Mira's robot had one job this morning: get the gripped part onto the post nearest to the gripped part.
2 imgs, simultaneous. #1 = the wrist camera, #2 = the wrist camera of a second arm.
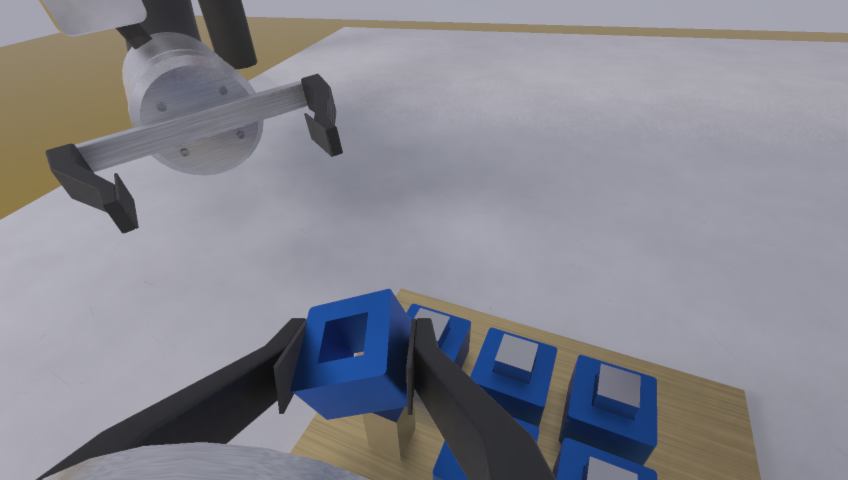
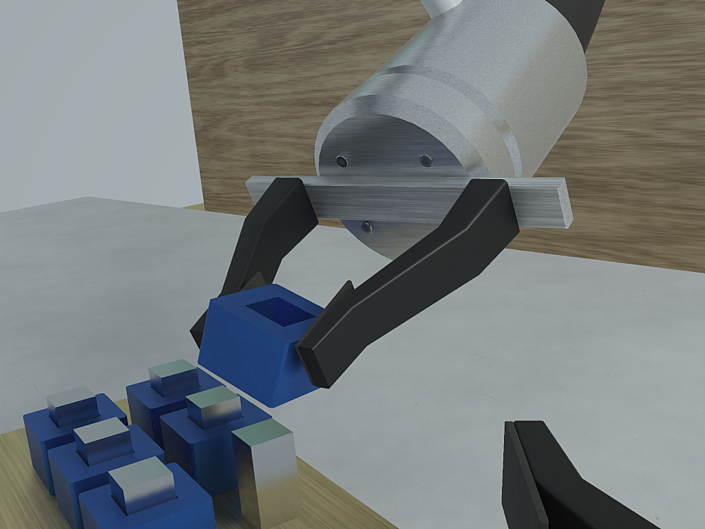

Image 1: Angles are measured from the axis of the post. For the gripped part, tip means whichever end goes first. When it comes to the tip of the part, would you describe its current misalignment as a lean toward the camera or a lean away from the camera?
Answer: Away

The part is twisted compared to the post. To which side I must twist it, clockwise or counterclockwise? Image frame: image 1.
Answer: Clockwise

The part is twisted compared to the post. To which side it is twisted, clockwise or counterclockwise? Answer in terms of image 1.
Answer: Counterclockwise

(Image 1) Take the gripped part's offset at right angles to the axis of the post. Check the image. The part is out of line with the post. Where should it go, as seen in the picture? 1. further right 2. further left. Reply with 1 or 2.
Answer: 1

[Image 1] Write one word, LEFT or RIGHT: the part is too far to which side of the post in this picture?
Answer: LEFT

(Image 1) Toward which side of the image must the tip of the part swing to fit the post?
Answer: Left

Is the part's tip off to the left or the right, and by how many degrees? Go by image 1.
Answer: The right, 20°

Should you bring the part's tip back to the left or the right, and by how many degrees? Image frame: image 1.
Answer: The left, 20°
